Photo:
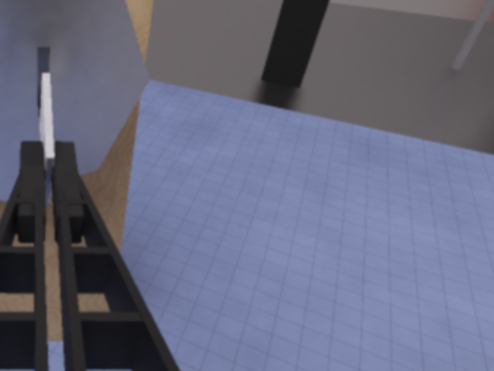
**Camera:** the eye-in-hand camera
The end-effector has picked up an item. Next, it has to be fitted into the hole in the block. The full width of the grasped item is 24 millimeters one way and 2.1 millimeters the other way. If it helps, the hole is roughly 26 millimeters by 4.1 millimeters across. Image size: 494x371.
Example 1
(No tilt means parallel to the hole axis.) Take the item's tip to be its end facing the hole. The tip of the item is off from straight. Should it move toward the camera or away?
away
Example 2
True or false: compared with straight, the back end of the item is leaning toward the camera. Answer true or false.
false
